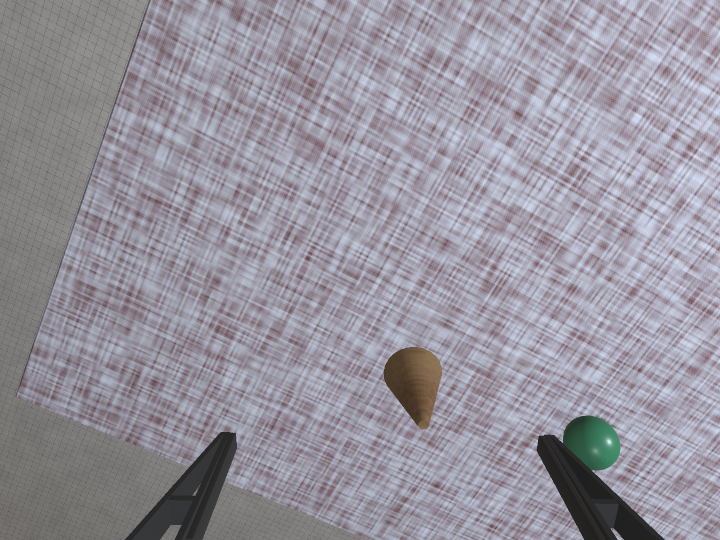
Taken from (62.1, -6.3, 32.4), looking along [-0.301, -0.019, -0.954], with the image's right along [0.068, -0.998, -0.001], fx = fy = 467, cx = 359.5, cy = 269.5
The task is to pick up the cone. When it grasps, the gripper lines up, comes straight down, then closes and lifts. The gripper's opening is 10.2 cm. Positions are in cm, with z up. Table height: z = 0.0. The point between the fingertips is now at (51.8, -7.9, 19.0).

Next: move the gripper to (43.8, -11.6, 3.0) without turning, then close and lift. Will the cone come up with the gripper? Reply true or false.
true
